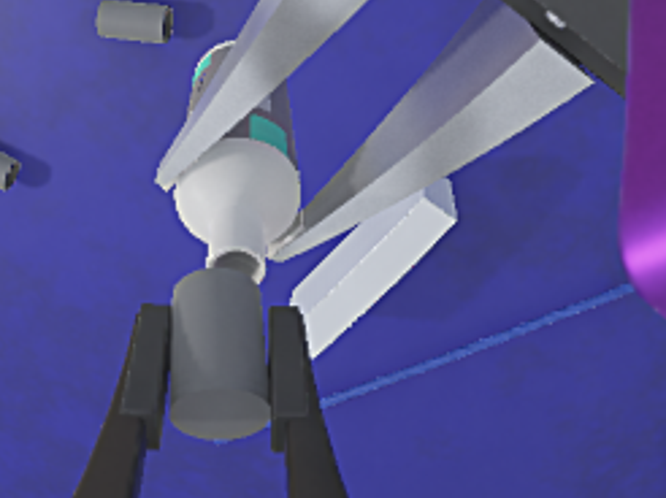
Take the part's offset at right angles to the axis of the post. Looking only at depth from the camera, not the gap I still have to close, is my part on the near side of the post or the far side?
It's on the far side.
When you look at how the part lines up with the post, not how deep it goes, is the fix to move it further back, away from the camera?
No
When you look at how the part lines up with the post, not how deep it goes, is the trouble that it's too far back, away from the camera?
Yes
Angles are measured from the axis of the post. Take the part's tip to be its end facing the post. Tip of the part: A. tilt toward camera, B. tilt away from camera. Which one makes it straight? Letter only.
B
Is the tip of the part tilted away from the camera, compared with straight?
No
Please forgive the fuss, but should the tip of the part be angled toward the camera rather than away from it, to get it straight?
No
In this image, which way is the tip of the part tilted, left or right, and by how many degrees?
Left, 3.2 degrees
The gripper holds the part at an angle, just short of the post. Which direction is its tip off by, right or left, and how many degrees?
Left, 3.2 degrees
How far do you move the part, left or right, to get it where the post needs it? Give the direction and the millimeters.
3.9 mm right
